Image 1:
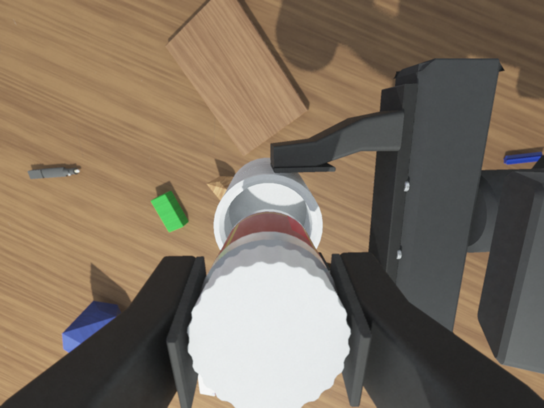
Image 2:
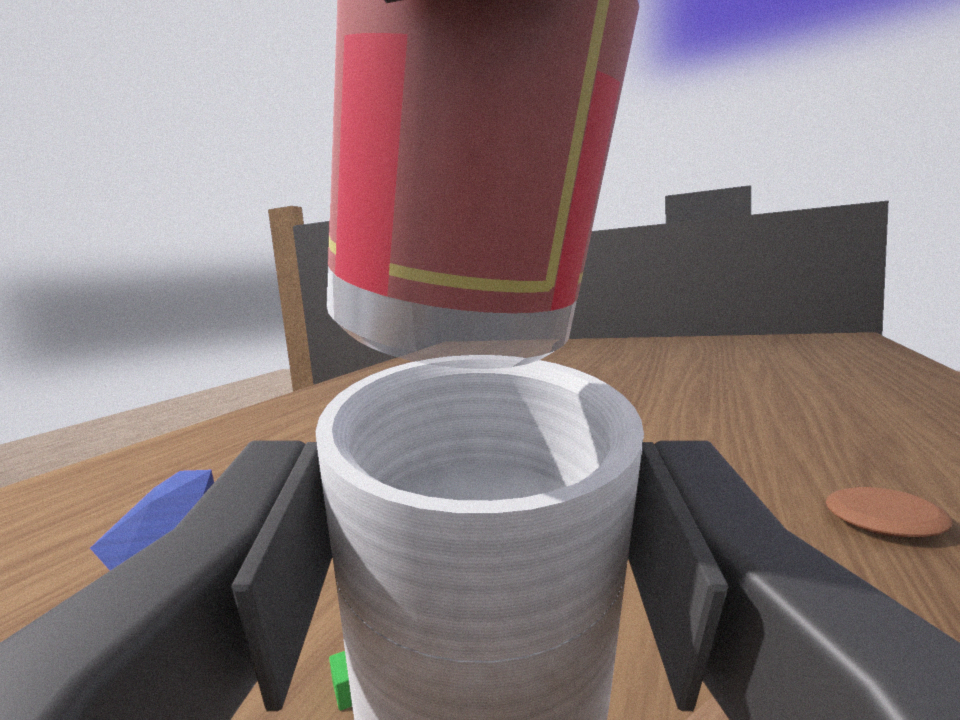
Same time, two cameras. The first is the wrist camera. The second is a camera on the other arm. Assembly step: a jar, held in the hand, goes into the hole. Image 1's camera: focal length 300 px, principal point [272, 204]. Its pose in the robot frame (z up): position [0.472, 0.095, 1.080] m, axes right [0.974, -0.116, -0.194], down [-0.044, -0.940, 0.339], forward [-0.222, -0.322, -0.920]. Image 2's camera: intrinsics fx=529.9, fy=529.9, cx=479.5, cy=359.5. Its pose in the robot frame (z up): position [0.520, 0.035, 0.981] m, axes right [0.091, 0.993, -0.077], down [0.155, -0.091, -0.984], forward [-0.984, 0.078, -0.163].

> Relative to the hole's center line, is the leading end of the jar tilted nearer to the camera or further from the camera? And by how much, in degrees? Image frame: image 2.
0.2° nearer
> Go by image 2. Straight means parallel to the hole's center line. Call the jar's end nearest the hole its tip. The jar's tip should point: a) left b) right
b
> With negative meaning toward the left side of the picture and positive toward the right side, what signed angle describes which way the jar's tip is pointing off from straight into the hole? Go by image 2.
-8.1°
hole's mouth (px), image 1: [268, 228]
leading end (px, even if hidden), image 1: [268, 249]
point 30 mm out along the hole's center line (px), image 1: [269, 257]
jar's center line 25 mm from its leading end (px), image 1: [268, 271]
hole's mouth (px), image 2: [479, 412]
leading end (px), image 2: [449, 327]
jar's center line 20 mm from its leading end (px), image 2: [467, 184]
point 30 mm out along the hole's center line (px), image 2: [478, 213]
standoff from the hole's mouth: 13.9 mm
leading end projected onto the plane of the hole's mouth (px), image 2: [451, 412]
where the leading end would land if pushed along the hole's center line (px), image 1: [268, 237]
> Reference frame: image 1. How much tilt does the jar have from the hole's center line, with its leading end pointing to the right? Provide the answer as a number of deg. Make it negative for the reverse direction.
0.3
